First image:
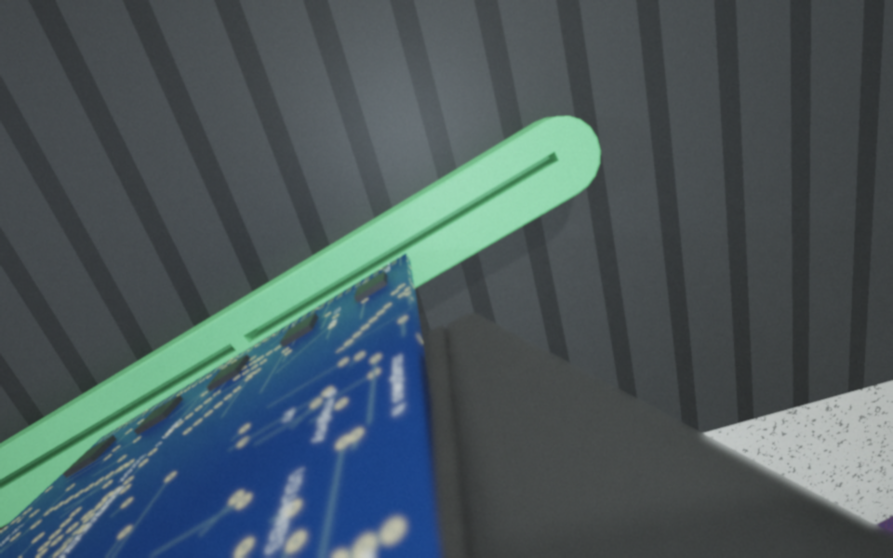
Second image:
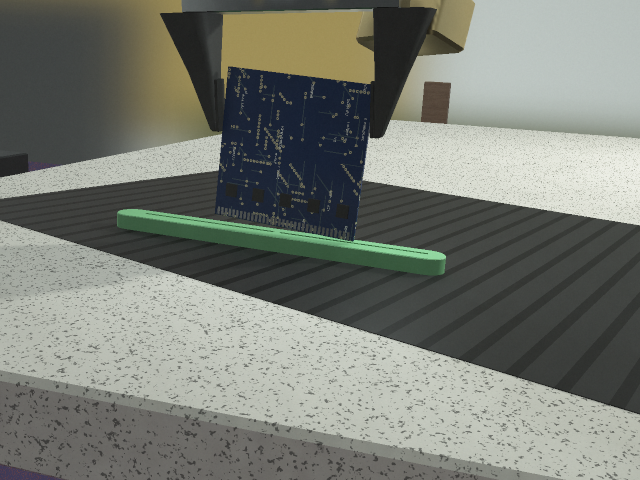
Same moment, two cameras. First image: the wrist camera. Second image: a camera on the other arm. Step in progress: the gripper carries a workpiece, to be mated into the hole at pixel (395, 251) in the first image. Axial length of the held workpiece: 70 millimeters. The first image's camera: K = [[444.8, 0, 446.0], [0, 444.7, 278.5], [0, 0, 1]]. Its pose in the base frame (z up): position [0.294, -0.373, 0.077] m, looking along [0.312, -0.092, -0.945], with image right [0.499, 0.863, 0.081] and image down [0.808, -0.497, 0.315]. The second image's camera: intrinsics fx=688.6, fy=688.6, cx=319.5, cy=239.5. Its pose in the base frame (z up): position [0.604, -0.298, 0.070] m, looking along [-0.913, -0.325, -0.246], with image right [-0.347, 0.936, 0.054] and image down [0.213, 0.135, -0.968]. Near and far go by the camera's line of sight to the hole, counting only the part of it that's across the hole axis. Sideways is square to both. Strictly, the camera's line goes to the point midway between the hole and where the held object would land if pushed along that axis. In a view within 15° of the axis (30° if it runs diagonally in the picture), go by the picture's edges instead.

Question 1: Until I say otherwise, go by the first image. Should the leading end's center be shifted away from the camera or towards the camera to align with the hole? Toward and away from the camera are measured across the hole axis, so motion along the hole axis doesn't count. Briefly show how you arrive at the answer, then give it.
The first image: leading end at [254, 348], hole at [395, 251]
The second image: leading end at [282, 227], hole at [351, 242]
Let g be the gap along the axis, d the offset away from the first image's camera, and s the offset to the right in the first image
s ≈ -15.9 mm
In the first image it looks 22.1 mm out along the axis: 0.26 g + 0.9 d + 0.34 s = 22.1
In the second image it looks 5.1 mm out along the axis: 0.97 g - 0.06 d - 0.24 s = 5.1
Solving: g = 3.2 mm, d = 29.6 mm
=> towards
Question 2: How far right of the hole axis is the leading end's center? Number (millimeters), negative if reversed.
-15.9
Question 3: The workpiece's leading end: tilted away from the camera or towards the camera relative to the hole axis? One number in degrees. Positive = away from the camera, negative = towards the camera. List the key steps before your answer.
Leading end at [254, 348]
30 mm back along its center line: [184, 440]
If it were straight, that would be at [180, 453]
The difference has a component of 13.6 px towards the camera
At about 6.24 px/mm, that's 13.6 / 6.24 = 2.2 mm
Its rear end leans asin(2.2 / 30) = 4° that way, so its leading end points away from the camera
=> 4
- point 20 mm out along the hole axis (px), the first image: [392, 284]
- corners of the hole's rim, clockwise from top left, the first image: [247, 333], [549, 154], [553, 163], [253, 340]
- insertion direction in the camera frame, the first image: [-0.08, -0.32, 0.95]
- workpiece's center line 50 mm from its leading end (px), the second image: [294, 119]
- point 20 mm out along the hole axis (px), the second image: [353, 199]
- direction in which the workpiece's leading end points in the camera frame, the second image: [-0.12, 0.97, 0.22]
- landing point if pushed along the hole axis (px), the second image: [281, 233]
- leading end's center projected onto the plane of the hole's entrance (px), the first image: [259, 341]
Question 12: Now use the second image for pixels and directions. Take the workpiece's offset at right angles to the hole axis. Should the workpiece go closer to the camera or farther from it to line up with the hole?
Closer
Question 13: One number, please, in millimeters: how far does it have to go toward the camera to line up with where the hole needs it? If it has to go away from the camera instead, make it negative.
+9.7 mm
